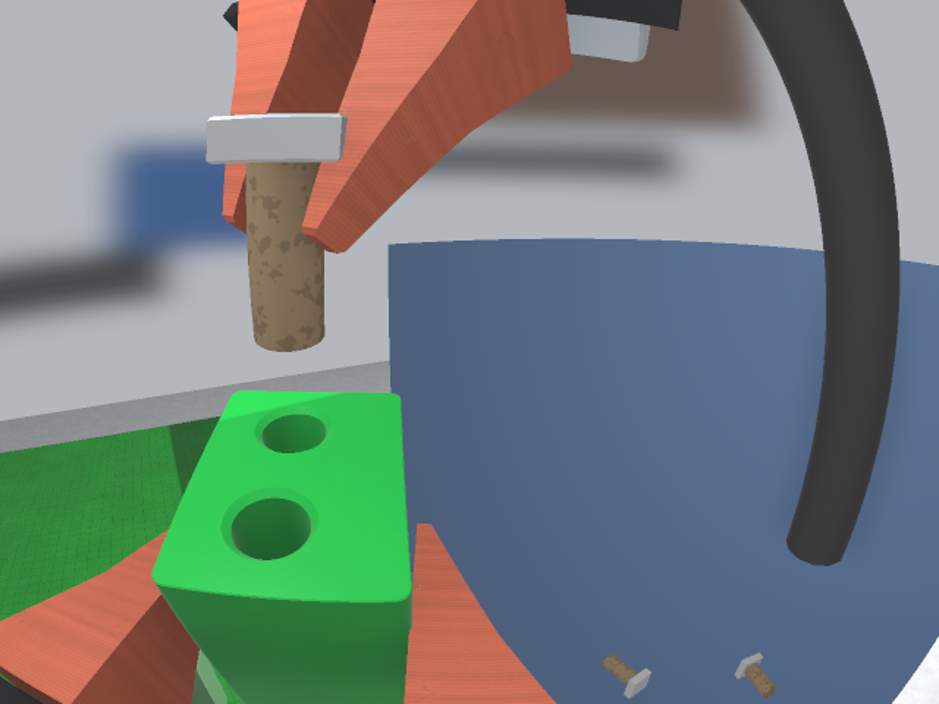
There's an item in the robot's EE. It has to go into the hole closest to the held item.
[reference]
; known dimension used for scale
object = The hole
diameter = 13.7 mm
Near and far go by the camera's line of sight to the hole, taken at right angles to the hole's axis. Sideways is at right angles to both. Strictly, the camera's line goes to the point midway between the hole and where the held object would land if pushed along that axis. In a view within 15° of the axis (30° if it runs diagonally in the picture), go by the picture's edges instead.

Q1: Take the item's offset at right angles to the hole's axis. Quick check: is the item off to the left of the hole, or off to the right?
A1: It's off to the right.
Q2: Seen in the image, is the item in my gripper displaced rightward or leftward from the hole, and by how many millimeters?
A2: Rightward, 1.4 mm
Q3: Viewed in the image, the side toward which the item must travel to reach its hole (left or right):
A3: Left
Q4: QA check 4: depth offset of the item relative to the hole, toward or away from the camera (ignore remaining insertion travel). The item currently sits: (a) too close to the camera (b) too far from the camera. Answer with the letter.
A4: a
